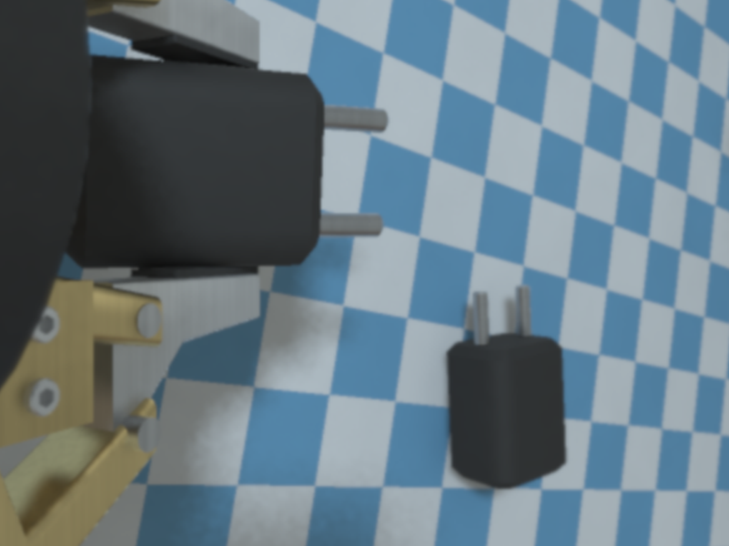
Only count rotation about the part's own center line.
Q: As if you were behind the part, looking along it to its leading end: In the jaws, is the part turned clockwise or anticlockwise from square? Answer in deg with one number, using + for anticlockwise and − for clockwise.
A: -6.0
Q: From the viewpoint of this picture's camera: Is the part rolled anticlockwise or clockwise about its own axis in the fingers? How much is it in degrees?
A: clockwise, 6.0°
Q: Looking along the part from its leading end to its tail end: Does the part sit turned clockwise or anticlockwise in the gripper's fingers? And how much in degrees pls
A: anticlockwise, 6.0°
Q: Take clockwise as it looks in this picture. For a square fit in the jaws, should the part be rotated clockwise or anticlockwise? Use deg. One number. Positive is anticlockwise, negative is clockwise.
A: 6.0
